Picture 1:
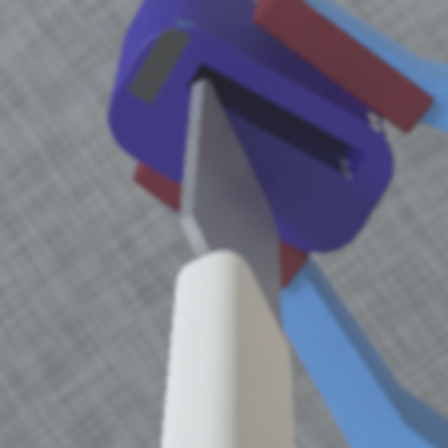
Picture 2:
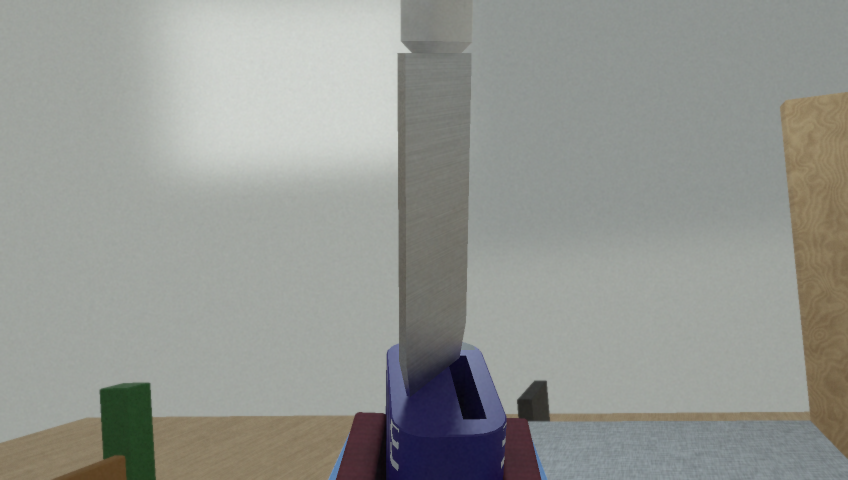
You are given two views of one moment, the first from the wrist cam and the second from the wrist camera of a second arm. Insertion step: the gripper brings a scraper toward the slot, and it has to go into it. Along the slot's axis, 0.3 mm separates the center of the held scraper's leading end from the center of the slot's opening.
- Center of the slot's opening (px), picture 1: (277, 120)
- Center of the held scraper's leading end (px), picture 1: (236, 143)
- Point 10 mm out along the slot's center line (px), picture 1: (278, 139)
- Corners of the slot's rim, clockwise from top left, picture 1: (201, 61), (367, 153), (351, 179), (186, 87)
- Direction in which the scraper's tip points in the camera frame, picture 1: [0.03, -0.24, 0.97]
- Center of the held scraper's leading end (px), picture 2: (434, 375)
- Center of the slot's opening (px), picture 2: (464, 384)
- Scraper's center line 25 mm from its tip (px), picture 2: (435, 261)
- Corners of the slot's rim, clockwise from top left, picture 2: (446, 355), (466, 355), (487, 419), (463, 419)
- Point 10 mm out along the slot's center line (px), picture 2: (466, 339)
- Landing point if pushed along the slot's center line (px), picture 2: (434, 377)
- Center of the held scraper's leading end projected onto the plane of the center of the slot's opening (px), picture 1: (236, 142)
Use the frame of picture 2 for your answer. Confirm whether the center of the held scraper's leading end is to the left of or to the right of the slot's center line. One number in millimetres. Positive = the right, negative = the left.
-6.3
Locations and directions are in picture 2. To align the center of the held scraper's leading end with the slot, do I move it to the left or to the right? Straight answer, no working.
Right
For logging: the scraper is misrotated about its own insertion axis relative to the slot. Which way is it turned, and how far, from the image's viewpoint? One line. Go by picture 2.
clockwise 35 degrees
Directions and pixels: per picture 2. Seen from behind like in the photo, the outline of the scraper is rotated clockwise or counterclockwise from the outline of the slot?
clockwise
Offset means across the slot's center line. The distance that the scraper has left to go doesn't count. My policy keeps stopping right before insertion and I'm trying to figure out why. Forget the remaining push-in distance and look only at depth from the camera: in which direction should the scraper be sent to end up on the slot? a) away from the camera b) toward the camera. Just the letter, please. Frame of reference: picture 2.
b
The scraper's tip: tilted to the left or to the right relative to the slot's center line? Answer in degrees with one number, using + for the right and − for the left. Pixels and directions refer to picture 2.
1
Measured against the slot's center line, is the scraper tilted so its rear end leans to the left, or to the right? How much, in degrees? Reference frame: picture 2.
Left, 1°
